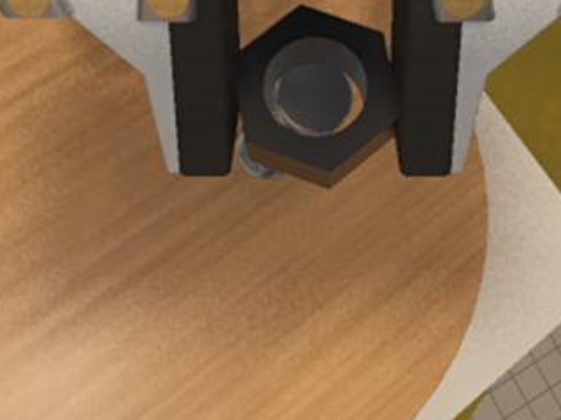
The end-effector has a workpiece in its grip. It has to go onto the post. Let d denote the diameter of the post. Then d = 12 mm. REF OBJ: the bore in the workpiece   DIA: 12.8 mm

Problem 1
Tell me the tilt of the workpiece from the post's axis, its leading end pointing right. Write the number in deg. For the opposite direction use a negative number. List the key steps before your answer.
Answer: Leading end at (315, 109)
10 mm back along its center line: (315, 86)
If it were straight, that would be at (334, 88)
The difference has a component of 19.1 px left
At about 7.88 px/mm, that's 19.1 / 7.88 = 2.4 mm
Its top leans asin(2.4 / 10) = 14° that way, so its leading end points right
Answer: +14

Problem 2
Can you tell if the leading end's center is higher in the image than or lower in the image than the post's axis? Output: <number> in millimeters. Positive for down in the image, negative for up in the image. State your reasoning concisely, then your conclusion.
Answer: Leading end at (315, 109), post at (315, 93)
Gap along the axis ≈ 9.1 mm
Pushed straight on, it lands at (299, 126)
Its miss has a component of 33.3 px down in the image
Scale that way ≈ 6.75 px/mm
Offset = 33.3 / 6.75 = 4.9 mm
Answer: +4.9

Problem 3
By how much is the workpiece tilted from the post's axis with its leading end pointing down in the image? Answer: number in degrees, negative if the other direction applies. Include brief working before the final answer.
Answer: Leading end at (315, 109)
10 mm back along its center line: (315, 86)
If it were straight, that would be at (334, 88)
The difference has a component of 0.8 px up in the image
At about 7.75 px/mm, that's 0.8 / 7.75 = 0.1 mm
Its top leans asin(0.1 / 10) = 1° that way, so its leading end points down in the image
Answer: +1

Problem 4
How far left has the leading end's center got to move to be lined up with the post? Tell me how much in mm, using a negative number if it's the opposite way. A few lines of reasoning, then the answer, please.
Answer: Leading end at (315, 109), post at (315, 93)
Gap along the axis ≈ 9.1 mm
Pushed straight on, it lands at (299, 126)
Its miss has a component of 15.5 px left
Scale that way ≈ 6.84 px/mm
Offset = 15.5 / 6.84 = 2.3 mm
Answer: -2.3
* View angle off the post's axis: 22°
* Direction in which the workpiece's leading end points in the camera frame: [0.00, 0.29, 0.96]
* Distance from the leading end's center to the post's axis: 5.4 mm
